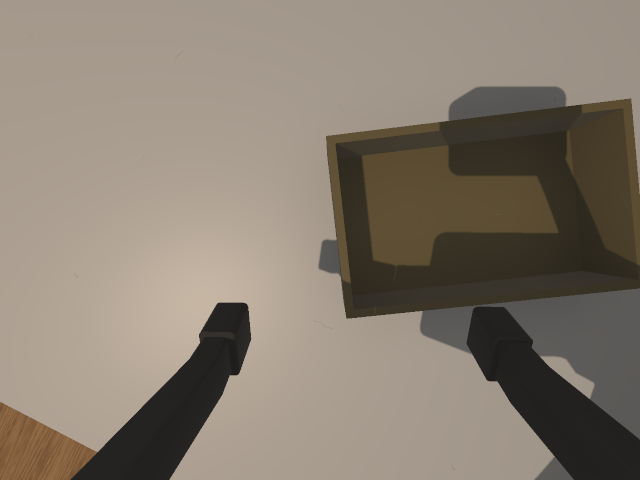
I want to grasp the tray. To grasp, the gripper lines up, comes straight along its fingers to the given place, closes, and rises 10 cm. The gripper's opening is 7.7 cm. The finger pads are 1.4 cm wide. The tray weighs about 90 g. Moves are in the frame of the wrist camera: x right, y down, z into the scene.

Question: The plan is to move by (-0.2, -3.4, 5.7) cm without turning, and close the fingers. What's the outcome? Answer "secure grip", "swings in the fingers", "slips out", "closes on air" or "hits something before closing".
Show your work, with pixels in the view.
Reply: Open fingertips: (268, 231) and (416, 233)
Their height above the table: 2.4 cm
Way in: clear.
The fingers overlap it by 1.8 cm from their tips.
Width at the pads: 0.5 cm
Once gripped, the pads press on it head-on.
Weight: about 90 g
Center of mass: (464, 213)
The pads can hold that.
Answer: secure grip

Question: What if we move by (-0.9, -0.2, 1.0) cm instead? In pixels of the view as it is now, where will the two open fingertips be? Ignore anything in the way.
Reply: (232, 310) and (434, 314)
